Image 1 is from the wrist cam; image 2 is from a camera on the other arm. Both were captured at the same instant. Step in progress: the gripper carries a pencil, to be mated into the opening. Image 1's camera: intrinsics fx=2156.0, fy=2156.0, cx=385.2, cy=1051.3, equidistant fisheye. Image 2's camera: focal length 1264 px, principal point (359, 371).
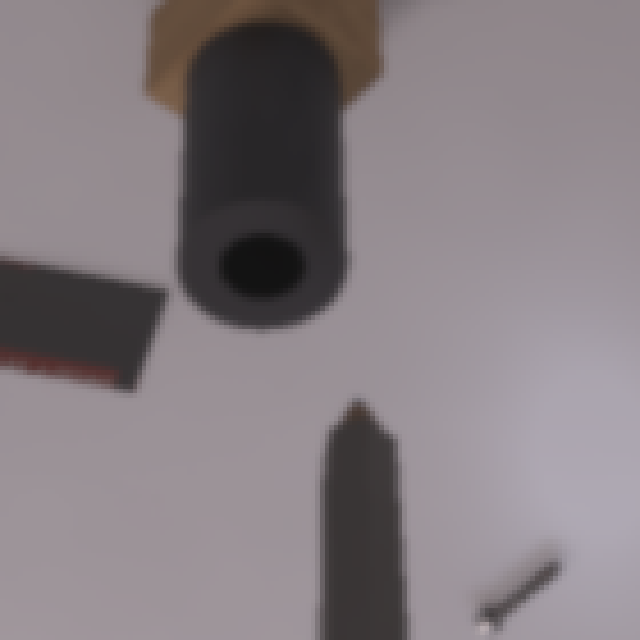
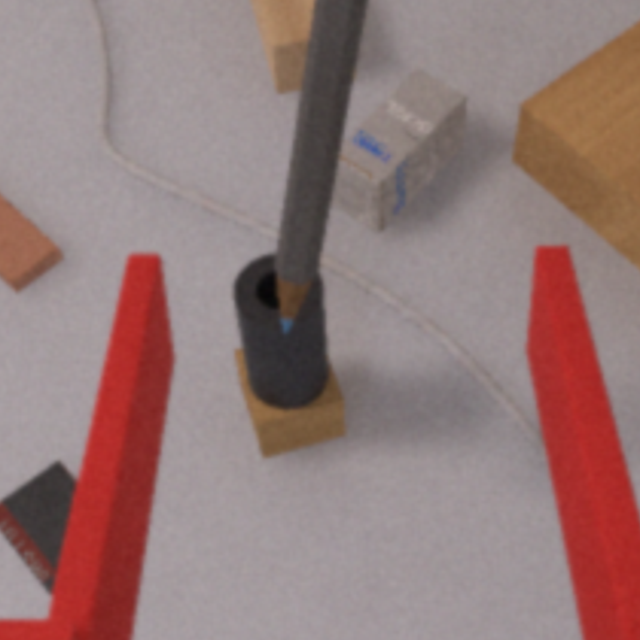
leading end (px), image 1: (358, 400)
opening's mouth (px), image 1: (262, 266)
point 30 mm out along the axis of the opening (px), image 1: (262, 428)
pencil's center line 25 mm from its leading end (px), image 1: (359, 478)
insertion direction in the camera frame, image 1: [-0.04, -0.87, 0.49]
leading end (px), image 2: (285, 330)
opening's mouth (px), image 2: (278, 290)
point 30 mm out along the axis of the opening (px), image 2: (269, 215)
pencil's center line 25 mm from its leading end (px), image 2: (300, 241)
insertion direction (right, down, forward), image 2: [0.01, 0.49, 0.87]
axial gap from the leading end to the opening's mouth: 10.7 mm
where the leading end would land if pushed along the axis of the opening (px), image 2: (288, 354)
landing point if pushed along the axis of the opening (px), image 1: (355, 345)

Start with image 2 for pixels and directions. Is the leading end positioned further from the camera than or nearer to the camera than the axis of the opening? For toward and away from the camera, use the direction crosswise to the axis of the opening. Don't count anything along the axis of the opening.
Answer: nearer

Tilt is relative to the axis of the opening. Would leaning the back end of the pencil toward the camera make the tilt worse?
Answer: No

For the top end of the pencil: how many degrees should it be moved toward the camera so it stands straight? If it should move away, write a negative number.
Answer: +17.6°

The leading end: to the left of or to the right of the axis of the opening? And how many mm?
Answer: 0.6 mm right
